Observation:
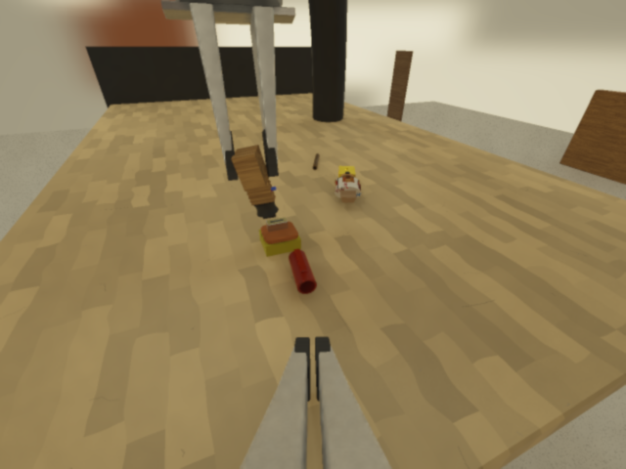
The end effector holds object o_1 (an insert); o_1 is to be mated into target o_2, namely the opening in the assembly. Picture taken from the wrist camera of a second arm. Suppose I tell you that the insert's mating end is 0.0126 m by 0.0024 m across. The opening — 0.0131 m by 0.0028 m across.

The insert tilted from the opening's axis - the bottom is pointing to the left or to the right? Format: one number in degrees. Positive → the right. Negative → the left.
+13
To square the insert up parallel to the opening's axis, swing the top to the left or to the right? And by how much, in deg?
13 deg right
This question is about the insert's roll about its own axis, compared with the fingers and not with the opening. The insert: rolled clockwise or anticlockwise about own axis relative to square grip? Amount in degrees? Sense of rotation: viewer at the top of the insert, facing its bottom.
Hard to tell from this view: probably between 28 deg clockwise and 7 deg anticlockwise. I'd look again from closer, or from another side.
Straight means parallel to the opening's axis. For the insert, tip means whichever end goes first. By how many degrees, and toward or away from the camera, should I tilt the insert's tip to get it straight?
3 degrees, toward the camera.
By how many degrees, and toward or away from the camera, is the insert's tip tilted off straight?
3 degrees, away from the camera.
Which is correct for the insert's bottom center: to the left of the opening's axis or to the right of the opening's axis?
Left
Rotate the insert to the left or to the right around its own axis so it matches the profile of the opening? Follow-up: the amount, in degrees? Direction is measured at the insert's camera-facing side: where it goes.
Unclear from this view: somewhere between 18 deg right and 53 deg right. A closer look or another angle would help.
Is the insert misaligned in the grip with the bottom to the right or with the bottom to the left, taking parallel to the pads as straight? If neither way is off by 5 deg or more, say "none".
Right
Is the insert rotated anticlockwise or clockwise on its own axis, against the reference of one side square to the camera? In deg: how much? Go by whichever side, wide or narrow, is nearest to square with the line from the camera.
Hard to tell from this view: probably between 39 deg clockwise and 4 deg clockwise. I'd look again from closer, or from another side.
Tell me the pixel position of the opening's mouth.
[276, 220]
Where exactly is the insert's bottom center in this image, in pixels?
[269, 217]
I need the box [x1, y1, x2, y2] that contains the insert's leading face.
[263, 215, 276, 219]
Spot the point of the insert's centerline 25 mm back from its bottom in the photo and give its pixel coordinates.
[261, 195]
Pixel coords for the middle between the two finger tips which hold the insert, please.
[253, 178]
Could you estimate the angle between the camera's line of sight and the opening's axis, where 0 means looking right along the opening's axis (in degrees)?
59
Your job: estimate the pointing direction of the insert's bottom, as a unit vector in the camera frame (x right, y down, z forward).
[0.21, 0.76, 0.61]
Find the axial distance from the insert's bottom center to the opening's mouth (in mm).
4.9
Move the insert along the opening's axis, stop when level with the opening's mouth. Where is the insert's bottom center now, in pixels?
[270, 222]
